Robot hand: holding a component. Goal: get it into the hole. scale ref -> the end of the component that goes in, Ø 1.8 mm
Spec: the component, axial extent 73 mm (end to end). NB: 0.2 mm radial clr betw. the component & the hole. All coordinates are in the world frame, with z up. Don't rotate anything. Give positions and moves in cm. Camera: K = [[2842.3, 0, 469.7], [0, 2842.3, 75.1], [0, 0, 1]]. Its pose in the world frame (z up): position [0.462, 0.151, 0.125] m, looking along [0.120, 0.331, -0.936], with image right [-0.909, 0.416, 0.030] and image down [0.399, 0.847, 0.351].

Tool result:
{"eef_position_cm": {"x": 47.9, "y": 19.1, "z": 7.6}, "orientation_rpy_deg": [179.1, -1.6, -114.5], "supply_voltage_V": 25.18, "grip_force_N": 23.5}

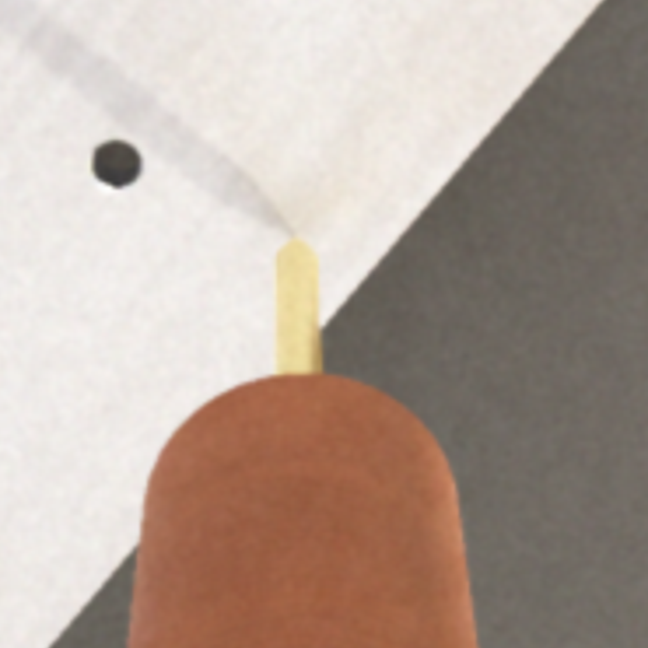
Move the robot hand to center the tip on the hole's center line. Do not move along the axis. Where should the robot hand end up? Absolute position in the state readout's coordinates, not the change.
{"x": 48.4, "y": 18.5, "z": 7.6}

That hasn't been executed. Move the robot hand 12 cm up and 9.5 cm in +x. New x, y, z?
{"x": 57.4, "y": 19.1, "z": 19.6}
